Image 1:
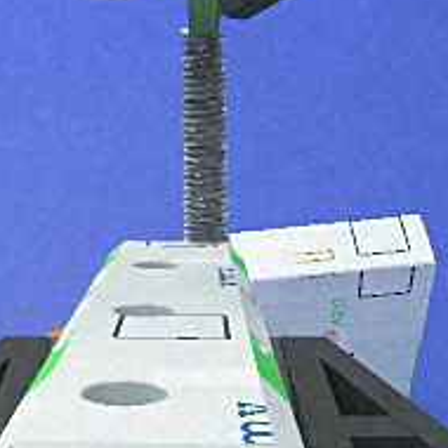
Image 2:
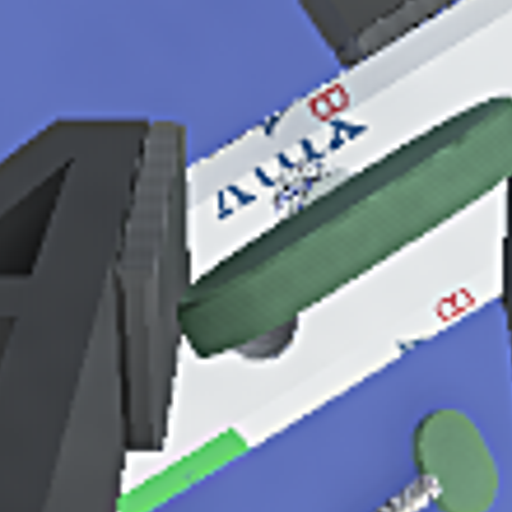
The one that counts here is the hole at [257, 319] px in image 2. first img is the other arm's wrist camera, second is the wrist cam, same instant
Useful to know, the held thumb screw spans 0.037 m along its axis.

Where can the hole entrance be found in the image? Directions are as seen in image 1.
(156, 264)
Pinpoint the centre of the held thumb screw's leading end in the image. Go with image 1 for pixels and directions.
(206, 241)
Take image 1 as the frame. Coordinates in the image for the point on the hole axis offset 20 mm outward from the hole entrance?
(157, 93)
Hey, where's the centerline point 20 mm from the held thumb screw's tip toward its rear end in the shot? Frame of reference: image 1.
(203, 52)
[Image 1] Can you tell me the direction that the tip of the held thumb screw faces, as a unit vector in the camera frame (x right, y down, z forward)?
[0.03, 0.94, 0.33]
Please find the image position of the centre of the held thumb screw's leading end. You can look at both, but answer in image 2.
(307, 195)
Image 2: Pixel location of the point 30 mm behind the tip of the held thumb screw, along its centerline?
(355, 223)
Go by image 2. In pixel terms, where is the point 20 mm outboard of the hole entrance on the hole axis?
(240, 368)
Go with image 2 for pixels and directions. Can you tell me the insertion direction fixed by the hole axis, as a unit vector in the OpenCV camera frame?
[-0.01, -0.02, 1.00]
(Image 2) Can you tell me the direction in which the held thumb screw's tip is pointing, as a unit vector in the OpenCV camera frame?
[-0.12, 0.01, 0.99]
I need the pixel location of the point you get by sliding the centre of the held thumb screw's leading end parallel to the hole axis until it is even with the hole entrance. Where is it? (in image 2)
(308, 191)
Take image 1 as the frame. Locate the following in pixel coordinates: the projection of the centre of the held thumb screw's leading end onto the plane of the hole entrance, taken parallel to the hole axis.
(205, 276)
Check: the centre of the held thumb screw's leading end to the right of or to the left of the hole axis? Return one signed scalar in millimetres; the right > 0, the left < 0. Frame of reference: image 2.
+3.6
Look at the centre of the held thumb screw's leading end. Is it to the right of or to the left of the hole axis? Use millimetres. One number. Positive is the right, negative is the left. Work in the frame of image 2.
+3.6
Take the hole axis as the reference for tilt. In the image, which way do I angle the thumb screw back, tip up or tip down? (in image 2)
Tip up
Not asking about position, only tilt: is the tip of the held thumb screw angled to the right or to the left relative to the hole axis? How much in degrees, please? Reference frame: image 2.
Left, 6°
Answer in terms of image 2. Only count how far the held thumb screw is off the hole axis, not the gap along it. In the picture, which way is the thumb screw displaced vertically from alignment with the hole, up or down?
Up
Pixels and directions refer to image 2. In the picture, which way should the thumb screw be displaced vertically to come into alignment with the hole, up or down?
Down
